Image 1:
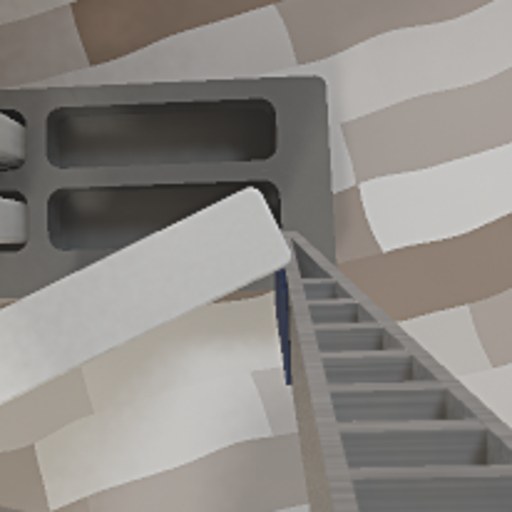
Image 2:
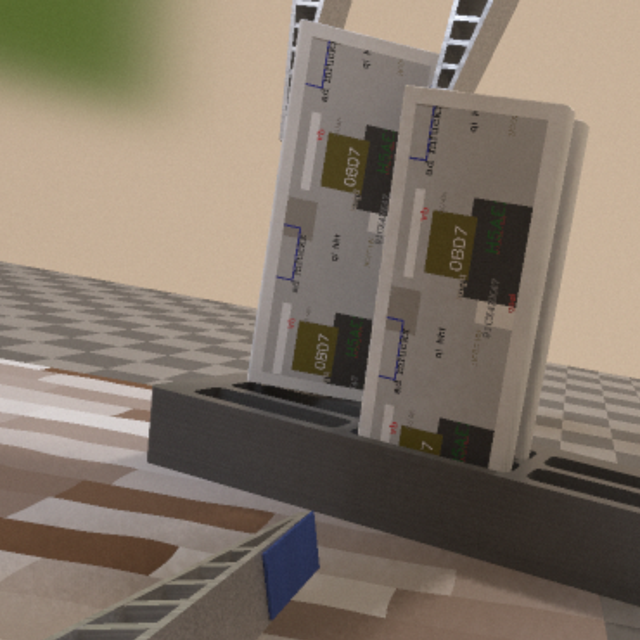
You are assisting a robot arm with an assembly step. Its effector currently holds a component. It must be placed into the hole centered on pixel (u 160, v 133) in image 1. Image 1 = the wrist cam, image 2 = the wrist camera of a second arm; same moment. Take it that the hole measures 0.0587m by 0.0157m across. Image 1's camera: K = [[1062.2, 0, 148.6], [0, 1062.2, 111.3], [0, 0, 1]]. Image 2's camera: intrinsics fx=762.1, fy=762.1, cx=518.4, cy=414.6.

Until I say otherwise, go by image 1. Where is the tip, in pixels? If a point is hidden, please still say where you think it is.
[169, 260]

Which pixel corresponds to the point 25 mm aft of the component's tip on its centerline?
[160, 265]

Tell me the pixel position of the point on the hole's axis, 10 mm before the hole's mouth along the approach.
[157, 129]

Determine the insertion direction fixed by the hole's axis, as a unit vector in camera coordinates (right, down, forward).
[0.08, 0.12, 0.99]

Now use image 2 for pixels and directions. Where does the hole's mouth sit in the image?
[272, 406]

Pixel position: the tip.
[317, 392]

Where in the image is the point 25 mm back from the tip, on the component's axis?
[328, 330]

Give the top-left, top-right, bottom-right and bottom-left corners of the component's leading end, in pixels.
[245, 381], [251, 377], [385, 402], [384, 406]

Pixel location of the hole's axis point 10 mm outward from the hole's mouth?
[275, 379]

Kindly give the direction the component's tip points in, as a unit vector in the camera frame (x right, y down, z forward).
[-0.20, 0.96, 0.17]

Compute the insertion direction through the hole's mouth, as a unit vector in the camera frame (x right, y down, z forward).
[-0.17, 0.96, 0.20]

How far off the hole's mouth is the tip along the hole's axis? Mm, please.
1.2 mm

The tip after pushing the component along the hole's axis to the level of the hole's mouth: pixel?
[317, 395]

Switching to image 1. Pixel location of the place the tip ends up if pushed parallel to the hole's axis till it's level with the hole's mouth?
[169, 259]

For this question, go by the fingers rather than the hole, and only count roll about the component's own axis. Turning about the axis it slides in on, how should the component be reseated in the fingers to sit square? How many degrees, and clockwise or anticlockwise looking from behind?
24 degrees clockwise

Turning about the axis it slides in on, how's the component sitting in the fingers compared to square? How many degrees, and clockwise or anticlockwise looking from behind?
24 degrees anticlockwise

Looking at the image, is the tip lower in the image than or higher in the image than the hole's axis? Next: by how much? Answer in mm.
31.7 mm lower

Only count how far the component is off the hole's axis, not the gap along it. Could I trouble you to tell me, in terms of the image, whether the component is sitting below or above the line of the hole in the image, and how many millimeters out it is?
Below, 31.7 mm

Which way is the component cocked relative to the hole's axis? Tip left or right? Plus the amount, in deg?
1 degree right

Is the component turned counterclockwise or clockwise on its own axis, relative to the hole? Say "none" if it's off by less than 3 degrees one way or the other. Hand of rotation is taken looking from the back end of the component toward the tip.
counterclockwise

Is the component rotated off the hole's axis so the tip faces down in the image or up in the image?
up

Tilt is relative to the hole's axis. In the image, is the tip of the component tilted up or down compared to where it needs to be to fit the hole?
up

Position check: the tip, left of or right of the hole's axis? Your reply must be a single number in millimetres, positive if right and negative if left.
2.4

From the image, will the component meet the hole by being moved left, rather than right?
Yes

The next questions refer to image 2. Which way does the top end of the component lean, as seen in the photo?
Right

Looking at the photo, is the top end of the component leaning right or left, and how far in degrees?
Right, 2°
